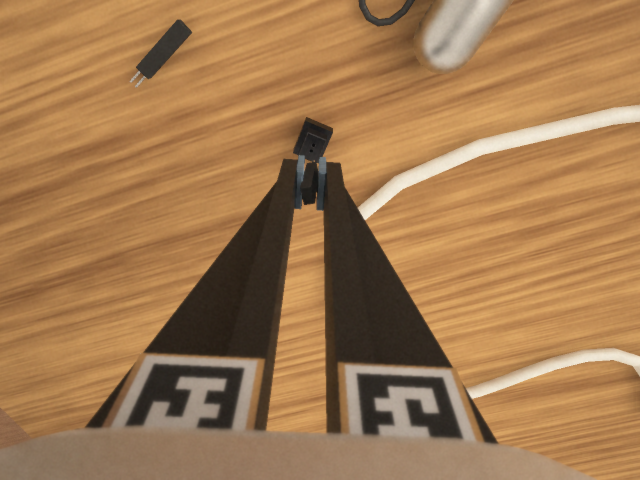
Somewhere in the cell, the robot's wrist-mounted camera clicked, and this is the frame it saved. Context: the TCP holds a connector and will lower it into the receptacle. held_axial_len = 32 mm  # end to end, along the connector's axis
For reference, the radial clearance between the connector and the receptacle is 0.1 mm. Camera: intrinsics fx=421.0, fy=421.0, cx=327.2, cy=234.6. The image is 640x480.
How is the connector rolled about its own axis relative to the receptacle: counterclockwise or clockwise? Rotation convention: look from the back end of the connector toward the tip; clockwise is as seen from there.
counterclockwise
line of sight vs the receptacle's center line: 18°
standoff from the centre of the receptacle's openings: 12 mm

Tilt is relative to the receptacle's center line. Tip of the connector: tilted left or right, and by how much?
Right by 3°
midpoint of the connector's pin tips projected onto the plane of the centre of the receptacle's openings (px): (315,154)
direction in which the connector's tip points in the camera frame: [0.04, -0.46, 0.89]
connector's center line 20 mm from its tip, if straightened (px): (313,184)

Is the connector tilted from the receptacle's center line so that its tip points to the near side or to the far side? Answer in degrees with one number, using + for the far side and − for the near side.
2
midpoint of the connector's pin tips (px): (314,164)

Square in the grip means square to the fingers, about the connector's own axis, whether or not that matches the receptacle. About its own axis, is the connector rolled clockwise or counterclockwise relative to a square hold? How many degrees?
Can't tell exactly from this view: somewhere between 7° counterclockwise and 35° counterclockwise. I'd look again from closer, or from another side.

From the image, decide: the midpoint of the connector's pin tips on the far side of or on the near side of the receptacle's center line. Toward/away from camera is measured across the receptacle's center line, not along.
far side
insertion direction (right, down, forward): [-0.01, -0.49, 0.87]
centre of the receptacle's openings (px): (312,148)
